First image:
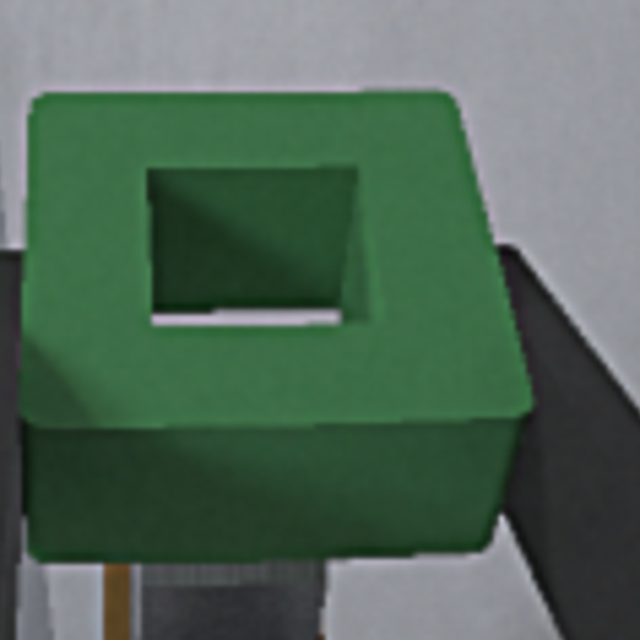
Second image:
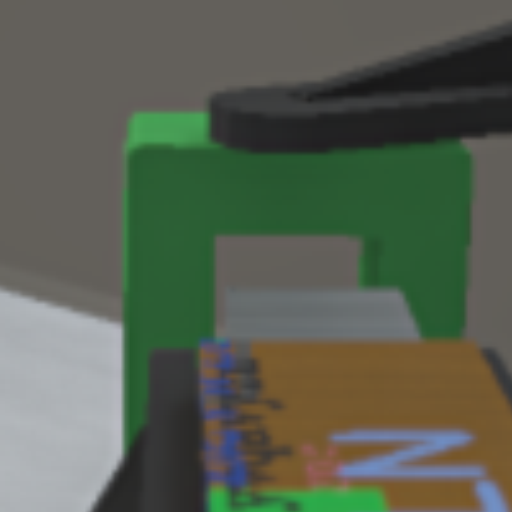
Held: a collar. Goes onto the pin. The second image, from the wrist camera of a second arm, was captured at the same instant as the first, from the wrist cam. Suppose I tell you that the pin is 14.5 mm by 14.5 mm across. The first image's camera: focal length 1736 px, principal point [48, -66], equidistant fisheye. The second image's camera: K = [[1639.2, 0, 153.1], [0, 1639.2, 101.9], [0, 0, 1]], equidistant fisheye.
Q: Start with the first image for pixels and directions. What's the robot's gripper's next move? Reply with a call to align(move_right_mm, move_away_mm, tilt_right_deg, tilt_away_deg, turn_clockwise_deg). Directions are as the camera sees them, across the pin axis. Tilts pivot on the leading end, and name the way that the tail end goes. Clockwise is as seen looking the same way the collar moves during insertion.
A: align(-0.2, 0.0, 0, 0, 0)
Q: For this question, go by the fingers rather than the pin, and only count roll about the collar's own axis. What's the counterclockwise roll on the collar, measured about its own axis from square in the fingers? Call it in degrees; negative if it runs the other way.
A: 0.0
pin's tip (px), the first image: [230, 510]
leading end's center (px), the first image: [247, 387]
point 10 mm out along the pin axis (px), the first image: [239, 433]
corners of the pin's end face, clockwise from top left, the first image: [138, 442], [312, 439], [329, 581], [142, 585]
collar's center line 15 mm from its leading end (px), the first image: [262, 243]
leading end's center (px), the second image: [296, 315]
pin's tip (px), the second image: [309, 370]
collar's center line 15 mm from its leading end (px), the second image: [285, 268]
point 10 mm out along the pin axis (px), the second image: [300, 331]
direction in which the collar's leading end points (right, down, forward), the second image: [-0.01, 0.19, -0.98]
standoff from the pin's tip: 15.4 mm
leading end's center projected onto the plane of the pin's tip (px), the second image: [310, 372]
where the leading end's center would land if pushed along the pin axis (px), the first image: [233, 511]
